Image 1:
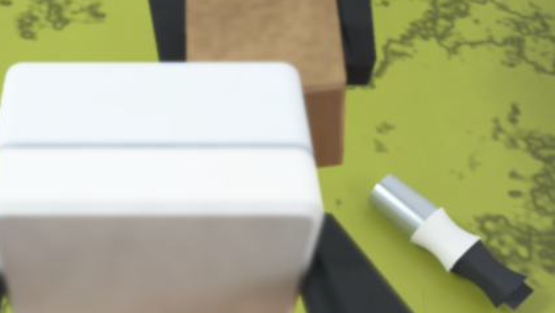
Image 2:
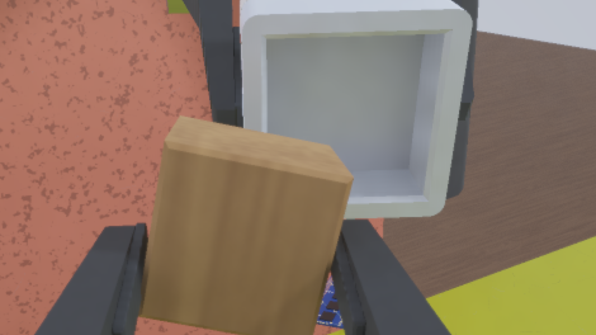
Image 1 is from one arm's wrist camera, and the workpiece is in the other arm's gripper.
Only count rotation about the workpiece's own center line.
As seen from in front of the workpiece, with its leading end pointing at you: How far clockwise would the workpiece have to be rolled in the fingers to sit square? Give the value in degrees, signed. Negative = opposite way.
13
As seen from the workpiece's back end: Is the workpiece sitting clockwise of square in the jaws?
yes
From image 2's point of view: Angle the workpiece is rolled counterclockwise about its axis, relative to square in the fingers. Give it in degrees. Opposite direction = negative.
-13
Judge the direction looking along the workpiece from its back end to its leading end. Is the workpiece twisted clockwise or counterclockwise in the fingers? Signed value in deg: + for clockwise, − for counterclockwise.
13
